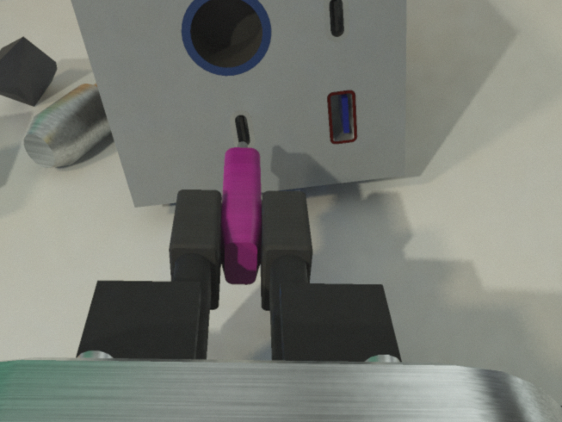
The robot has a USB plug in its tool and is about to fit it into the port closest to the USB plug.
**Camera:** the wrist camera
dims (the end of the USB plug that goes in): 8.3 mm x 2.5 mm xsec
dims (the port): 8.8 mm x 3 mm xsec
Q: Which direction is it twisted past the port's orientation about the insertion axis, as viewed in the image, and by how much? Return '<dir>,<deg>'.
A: clockwise,9
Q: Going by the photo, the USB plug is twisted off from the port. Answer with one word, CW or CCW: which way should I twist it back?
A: CCW
